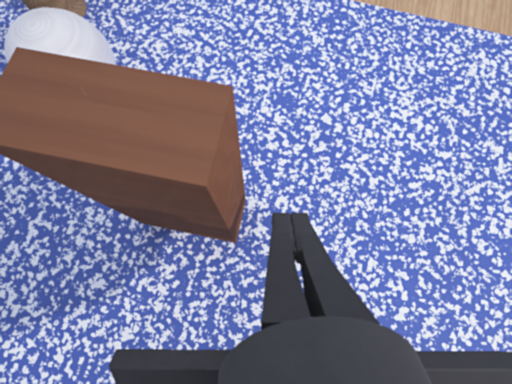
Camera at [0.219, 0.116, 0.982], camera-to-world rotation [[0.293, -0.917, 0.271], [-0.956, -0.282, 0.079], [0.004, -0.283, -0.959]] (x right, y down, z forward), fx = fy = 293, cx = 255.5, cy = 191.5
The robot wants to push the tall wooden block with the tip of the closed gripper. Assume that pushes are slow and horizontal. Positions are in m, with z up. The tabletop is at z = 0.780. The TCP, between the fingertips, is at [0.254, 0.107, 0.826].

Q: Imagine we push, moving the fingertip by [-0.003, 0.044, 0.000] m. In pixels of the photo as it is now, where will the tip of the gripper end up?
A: [210, 200]

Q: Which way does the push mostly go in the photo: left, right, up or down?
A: left

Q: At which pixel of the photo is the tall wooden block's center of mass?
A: [169, 183]

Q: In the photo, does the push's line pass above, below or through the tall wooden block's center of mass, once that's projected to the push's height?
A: Through it

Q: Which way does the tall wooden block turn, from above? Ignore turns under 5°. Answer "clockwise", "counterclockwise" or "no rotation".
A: no rotation

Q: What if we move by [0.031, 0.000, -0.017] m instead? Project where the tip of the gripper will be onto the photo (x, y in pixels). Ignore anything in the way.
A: [299, 176]

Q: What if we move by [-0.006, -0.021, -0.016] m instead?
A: [318, 242]
